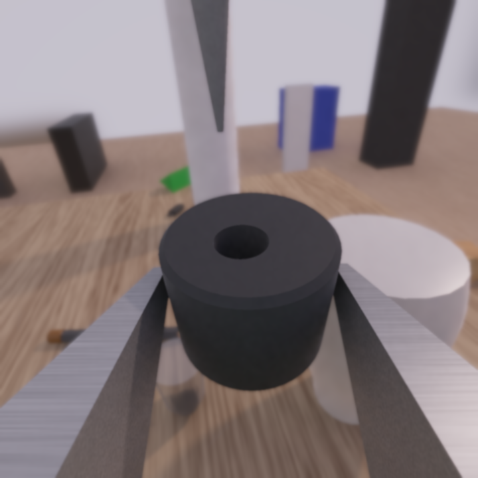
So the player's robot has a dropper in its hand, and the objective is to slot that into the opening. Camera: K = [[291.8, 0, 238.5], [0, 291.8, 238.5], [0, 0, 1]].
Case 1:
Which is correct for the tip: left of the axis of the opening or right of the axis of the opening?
Left
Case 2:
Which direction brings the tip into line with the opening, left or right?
Right
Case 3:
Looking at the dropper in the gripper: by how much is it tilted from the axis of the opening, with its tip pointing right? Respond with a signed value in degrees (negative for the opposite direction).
0
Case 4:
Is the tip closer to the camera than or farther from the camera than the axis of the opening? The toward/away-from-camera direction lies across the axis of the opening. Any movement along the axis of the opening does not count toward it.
Farther
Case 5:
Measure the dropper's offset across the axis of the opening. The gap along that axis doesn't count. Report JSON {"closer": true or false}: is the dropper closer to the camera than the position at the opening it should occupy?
{"closer": false}
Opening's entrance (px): [241, 240]
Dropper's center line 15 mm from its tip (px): [212, 36]
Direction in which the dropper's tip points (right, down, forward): [0.04, 0.79, 0.61]
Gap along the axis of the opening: 24.3 mm
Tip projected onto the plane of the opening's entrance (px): [228, 233]
